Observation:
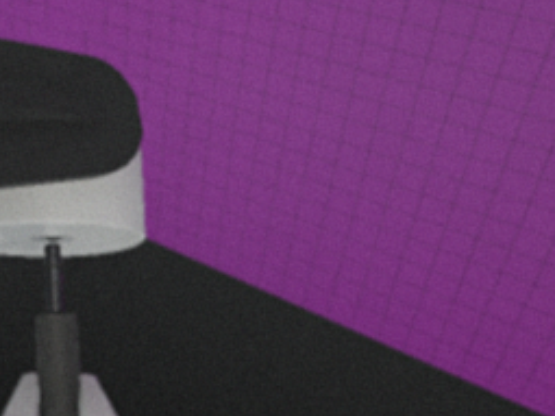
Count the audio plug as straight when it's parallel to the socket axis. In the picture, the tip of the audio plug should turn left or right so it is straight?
right

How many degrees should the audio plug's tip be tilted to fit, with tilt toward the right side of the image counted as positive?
3°
